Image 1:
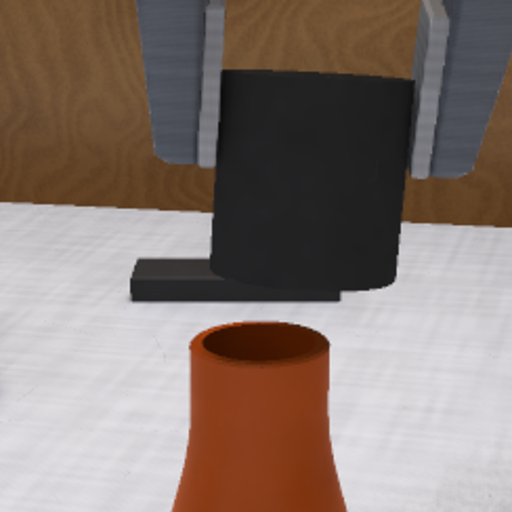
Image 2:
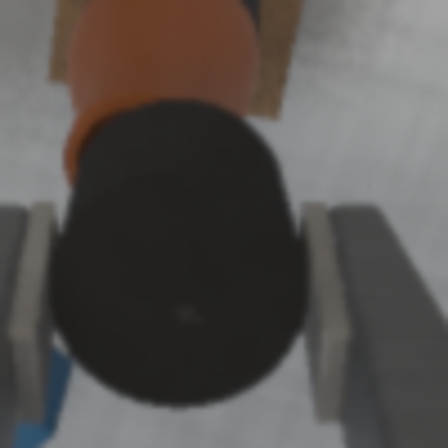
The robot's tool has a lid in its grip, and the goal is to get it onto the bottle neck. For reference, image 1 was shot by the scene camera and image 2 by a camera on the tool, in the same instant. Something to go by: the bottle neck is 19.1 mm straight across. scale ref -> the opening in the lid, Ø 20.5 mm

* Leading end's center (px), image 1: (302, 275)
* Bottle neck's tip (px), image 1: (259, 341)
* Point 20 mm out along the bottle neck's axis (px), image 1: (260, 194)
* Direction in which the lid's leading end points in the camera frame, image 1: [-0.05, 0.95, 0.31]
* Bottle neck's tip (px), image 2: (138, 165)
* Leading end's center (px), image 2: (179, 200)
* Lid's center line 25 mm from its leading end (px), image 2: (179, 290)
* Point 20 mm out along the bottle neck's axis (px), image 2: (119, 244)
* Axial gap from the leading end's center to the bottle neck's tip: 9.1 mm
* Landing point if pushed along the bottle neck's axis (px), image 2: (184, 166)
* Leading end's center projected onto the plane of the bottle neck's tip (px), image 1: (301, 341)
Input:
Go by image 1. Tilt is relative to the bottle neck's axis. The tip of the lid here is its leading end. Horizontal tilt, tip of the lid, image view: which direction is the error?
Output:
Left
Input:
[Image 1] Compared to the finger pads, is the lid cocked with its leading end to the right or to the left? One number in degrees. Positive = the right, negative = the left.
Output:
0
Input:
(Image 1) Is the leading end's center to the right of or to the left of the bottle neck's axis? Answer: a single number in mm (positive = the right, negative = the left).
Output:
5.6
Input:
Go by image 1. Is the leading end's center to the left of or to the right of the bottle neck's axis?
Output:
Right
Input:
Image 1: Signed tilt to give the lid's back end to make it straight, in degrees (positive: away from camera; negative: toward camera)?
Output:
-7°
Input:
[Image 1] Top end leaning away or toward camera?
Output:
away
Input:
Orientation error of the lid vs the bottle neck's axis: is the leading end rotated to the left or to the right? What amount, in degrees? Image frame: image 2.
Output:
Left, 3 degrees
